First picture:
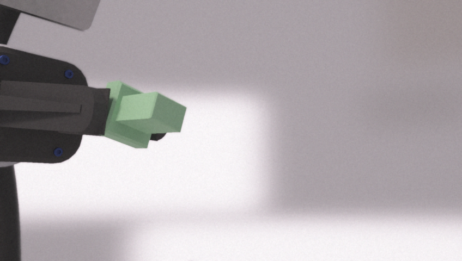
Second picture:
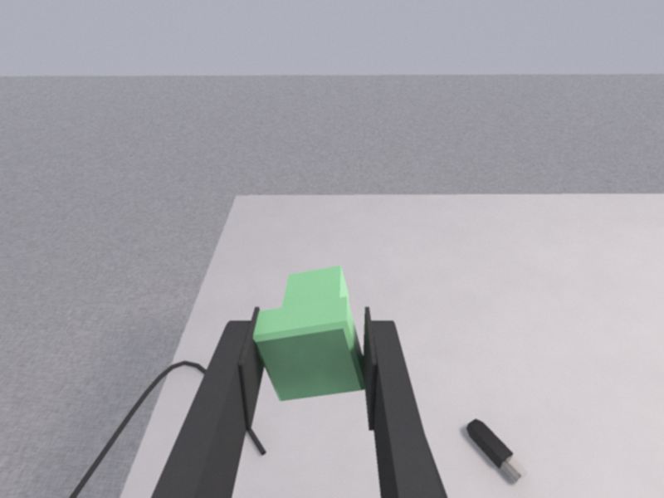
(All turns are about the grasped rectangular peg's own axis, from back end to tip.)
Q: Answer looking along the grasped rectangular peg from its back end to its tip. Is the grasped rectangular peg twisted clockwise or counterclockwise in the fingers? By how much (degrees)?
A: counterclockwise, 13.3°
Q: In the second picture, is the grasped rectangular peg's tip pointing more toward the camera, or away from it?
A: away
